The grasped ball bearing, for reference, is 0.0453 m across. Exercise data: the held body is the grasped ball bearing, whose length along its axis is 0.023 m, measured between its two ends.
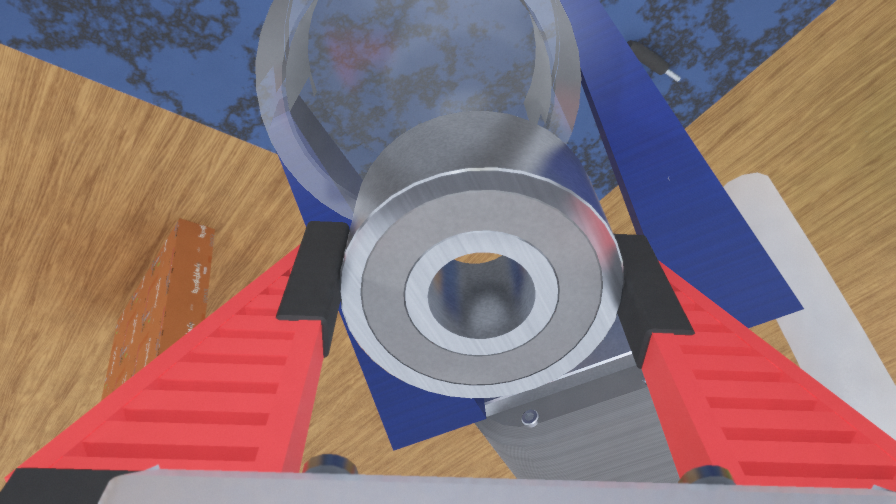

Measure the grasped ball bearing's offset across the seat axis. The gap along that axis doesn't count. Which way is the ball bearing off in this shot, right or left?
It's off to the right.

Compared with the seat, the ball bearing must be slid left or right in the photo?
Left

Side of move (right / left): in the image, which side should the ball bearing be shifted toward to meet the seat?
Left

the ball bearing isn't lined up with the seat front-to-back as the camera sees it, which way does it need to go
forward, toward the camera

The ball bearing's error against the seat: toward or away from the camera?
Away

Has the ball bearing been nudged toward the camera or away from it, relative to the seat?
Away from it
